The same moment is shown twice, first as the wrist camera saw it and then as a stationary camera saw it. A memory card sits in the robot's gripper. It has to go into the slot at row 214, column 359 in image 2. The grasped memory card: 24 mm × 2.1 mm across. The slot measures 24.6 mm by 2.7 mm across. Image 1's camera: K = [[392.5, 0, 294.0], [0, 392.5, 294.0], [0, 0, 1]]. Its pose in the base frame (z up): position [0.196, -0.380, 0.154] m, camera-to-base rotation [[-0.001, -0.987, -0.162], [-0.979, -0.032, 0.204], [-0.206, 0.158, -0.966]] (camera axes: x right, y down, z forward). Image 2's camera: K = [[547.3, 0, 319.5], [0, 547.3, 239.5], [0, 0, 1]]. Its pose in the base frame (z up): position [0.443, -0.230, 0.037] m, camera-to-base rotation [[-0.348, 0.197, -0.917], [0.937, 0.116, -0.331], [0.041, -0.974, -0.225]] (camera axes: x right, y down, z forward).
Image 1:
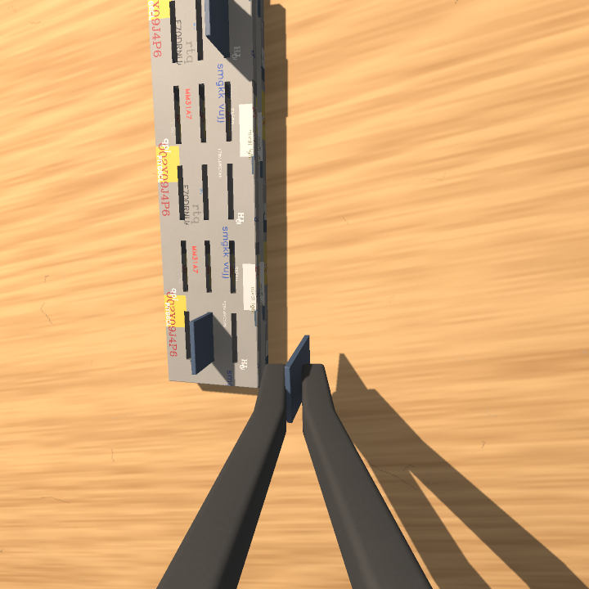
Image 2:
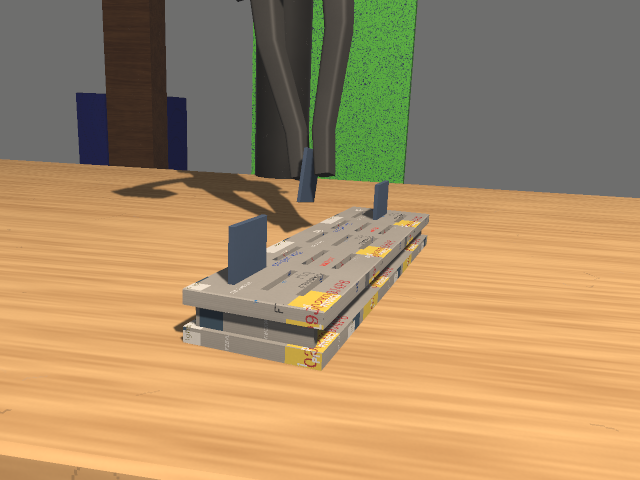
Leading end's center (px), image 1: (307, 359)
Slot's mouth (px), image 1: (234, 338)
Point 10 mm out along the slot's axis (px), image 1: (226, 344)
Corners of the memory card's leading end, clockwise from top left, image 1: (305, 334), (309, 334), (310, 383), (306, 382)
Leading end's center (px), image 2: (305, 202)
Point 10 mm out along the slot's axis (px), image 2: (360, 196)
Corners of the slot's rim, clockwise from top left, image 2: (350, 217), (363, 210), (367, 211), (355, 217)
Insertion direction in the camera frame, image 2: [-0.04, 0.97, 0.22]
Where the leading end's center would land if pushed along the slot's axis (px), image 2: (305, 206)
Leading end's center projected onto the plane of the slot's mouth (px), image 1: (308, 357)
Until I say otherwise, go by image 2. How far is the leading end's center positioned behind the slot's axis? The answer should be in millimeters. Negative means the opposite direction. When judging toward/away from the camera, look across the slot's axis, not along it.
18.3
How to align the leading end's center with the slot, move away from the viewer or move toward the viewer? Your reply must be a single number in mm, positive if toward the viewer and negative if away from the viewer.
18.3
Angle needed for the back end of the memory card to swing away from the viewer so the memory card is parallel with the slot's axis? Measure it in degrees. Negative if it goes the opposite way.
-6
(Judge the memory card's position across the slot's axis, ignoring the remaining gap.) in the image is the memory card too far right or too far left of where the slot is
too far left
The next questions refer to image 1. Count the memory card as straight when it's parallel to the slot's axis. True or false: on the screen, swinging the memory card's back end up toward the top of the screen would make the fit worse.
False
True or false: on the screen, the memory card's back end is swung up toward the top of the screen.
False
